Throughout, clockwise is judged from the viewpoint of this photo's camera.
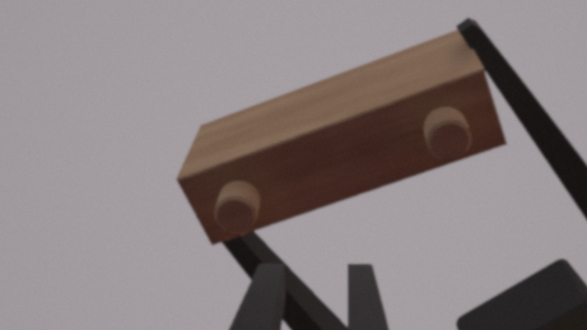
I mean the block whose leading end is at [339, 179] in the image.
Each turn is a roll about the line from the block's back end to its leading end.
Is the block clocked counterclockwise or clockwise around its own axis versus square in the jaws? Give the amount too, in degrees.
16 degrees clockwise
